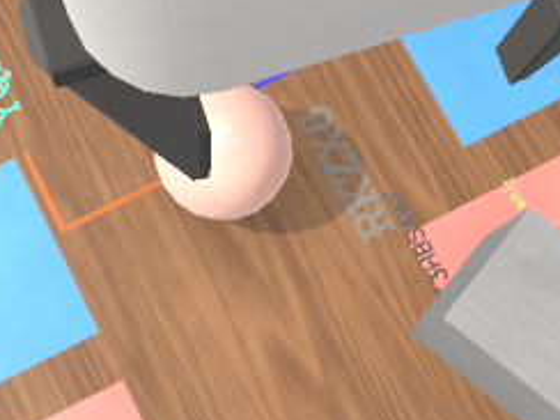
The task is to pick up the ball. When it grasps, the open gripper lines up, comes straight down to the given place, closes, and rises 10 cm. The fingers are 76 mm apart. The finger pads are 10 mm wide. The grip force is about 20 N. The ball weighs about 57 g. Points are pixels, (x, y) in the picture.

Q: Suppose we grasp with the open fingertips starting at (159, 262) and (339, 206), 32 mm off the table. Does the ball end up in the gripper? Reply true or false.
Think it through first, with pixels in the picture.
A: Way in: clear.
Between the pads: nothing. They close 5 mm to the side of it.
Answer: false
